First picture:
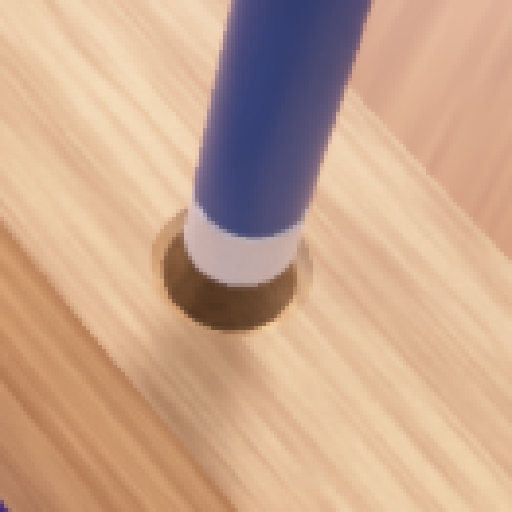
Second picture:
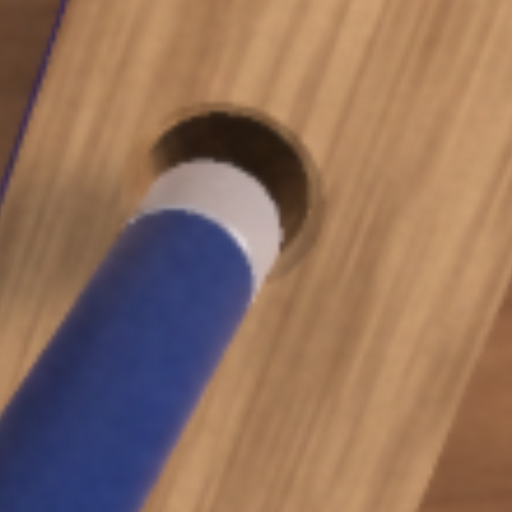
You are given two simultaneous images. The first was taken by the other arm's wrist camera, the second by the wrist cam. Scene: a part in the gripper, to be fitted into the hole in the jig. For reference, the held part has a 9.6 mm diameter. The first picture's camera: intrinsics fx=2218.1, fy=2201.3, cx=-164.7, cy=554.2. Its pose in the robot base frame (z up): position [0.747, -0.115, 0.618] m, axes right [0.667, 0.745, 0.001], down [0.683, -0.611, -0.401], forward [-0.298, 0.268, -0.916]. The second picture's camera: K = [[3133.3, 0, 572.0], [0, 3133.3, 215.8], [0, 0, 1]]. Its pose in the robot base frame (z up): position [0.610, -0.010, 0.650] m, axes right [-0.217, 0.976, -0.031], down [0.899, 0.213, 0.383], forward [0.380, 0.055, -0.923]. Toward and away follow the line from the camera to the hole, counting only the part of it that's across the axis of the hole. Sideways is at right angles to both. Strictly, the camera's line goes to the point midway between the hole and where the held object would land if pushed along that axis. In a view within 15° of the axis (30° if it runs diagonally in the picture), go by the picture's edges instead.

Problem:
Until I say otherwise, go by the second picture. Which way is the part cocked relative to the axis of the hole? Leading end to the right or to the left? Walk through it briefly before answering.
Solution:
Leading end at x=213, y=222
30 mm back along its center line: x=97, y=416
If it were straight, that would be at x=143, y=419
The difference has a component of 43.8 px to the left
At about 17.21 px/mm, that's 43.8 / 17.21 = 2.5 mm
Its rear end leans asin(2.5 / 30) = 5° that way, so its leading end points to the right
So: Right
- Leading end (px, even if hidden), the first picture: x=239, y=240
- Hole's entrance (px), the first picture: x=231, y=266
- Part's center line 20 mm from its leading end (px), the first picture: x=270, y=119
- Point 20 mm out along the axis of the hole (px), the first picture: x=273, y=135
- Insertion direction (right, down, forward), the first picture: [0.00, 0.40, 0.92]
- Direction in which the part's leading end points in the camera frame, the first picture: [0.05, 0.33, 0.94]
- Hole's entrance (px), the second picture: x=222, y=198
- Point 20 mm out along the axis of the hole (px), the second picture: x=179, y=318
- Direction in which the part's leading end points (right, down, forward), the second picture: [0.12, -0.38, 0.92]
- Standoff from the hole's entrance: 4.3 mm
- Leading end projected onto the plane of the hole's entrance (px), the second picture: x=222, y=198
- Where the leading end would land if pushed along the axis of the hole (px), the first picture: x=231, y=266
